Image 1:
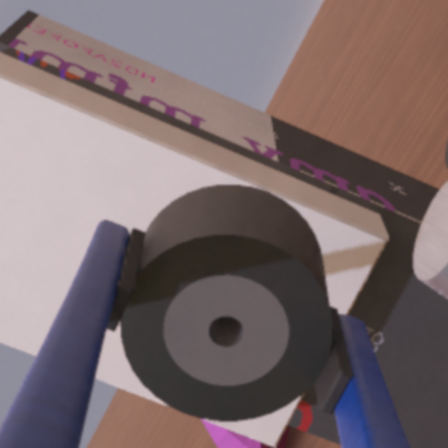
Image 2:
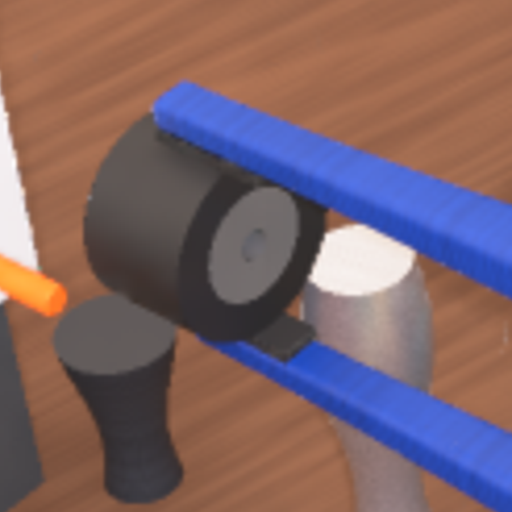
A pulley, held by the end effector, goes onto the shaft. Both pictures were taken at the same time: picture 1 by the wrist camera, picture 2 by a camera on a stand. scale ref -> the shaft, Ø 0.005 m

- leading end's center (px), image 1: (230, 269)
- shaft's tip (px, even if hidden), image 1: (207, 382)
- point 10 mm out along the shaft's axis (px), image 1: (206, 414)
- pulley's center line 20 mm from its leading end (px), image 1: (226, 328)
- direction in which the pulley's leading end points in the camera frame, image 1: [0.02, -0.33, 0.94]
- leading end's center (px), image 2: (157, 197)
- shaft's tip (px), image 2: (56, 301)
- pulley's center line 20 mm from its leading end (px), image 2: (249, 242)
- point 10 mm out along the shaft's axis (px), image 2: (103, 325)
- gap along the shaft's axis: 0.7 mm
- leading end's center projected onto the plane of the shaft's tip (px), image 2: (154, 195)
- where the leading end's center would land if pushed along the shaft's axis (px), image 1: (230, 267)
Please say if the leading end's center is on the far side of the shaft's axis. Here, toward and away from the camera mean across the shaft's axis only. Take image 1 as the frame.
no
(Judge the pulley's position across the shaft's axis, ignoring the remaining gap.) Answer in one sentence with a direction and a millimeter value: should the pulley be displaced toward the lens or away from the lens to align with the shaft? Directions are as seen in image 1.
It should be displaced 22.9 mm away from the lens.
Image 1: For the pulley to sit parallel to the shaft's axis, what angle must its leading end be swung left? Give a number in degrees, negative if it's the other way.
2
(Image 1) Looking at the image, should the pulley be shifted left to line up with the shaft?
Yes
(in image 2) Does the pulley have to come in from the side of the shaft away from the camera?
Yes
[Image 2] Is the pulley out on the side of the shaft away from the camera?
Yes
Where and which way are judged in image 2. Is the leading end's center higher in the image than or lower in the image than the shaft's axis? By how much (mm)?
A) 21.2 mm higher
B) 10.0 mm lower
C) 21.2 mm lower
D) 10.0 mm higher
A
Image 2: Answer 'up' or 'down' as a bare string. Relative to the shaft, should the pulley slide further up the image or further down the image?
down
